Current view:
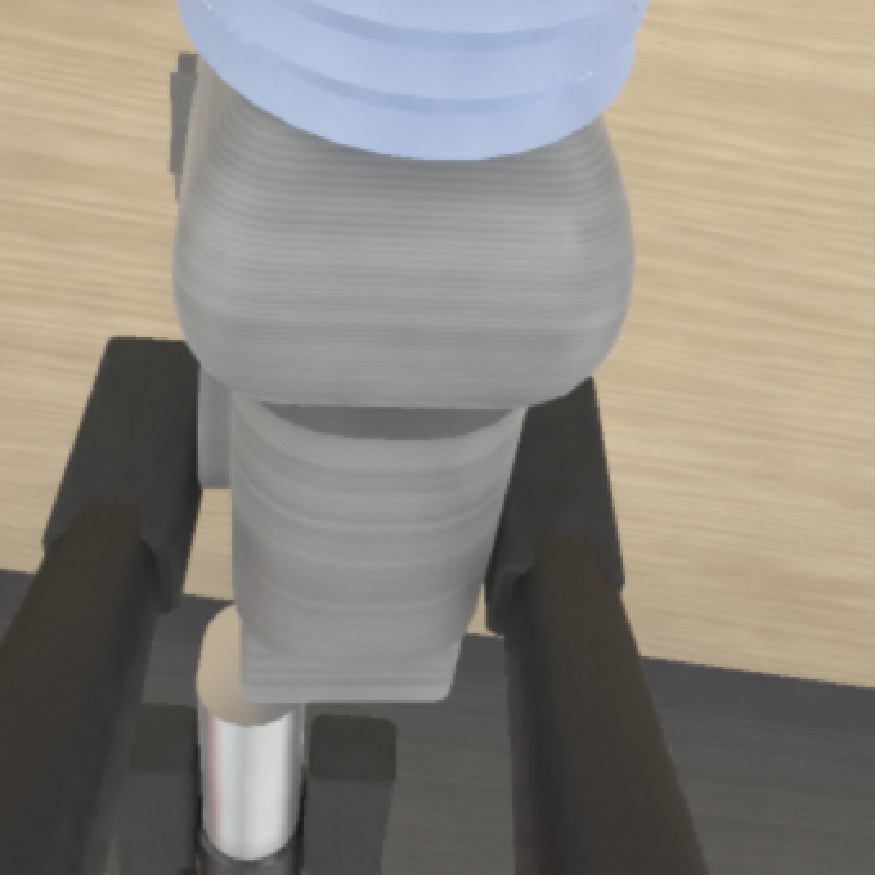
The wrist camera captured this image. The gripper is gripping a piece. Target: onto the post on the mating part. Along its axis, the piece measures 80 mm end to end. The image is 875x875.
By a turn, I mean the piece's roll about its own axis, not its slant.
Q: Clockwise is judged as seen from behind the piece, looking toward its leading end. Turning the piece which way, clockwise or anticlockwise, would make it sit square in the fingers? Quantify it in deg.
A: 5° clockwise

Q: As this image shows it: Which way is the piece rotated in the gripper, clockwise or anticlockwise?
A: anticlockwise

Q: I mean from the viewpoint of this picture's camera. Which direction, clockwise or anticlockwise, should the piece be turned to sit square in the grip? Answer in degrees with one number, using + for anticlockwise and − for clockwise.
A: -5

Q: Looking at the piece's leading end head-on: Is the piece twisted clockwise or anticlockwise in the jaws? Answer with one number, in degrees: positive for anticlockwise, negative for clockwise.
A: -5
